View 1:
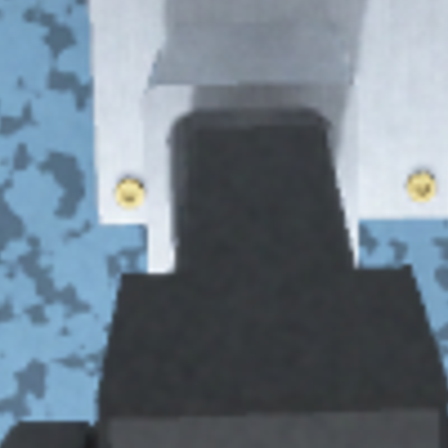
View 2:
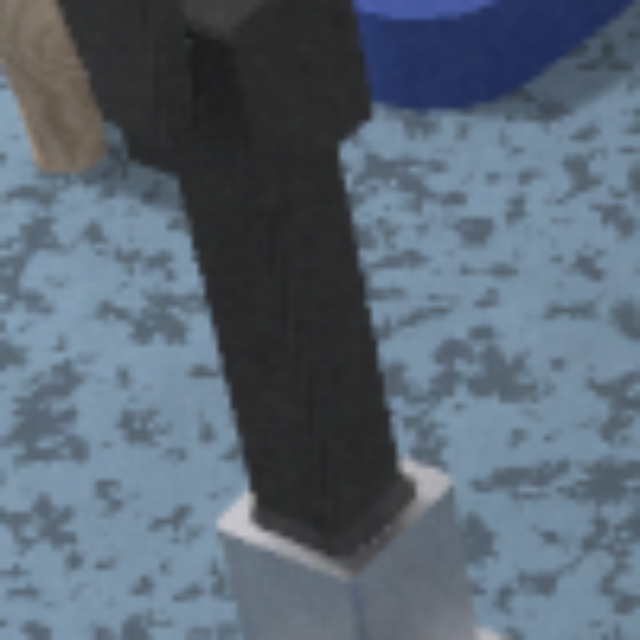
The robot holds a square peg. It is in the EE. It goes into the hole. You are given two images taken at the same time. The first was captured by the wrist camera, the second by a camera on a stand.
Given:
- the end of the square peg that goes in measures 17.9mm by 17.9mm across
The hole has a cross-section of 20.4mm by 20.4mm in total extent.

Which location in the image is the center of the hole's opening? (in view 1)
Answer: (251, 188)

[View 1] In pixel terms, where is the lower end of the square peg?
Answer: (259, 192)

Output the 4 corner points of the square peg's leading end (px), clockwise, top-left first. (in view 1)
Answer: (194, 132), (322, 129), (322, 250), (198, 254)

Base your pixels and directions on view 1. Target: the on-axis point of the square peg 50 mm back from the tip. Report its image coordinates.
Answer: (266, 331)

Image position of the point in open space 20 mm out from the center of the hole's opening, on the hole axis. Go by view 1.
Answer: (250, 233)

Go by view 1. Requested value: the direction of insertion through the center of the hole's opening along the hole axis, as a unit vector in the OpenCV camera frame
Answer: [-0.11, -0.40, 0.91]

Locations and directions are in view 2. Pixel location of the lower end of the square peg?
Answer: (328, 491)

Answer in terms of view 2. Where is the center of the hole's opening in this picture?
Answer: (334, 501)

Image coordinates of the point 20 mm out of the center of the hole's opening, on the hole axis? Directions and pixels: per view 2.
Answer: (315, 403)

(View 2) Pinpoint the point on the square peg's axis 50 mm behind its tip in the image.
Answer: (273, 236)

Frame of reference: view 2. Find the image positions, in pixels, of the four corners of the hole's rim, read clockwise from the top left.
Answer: (243, 519), (323, 445), (425, 484), (346, 560)

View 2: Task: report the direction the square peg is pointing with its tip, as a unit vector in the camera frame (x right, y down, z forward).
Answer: [0.06, 0.72, 0.69]

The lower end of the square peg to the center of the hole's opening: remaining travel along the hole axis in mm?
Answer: 3.0 mm

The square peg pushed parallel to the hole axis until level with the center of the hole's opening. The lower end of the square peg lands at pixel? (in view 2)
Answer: (331, 505)

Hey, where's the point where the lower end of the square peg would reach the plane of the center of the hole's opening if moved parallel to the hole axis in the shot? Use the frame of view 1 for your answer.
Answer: (259, 186)
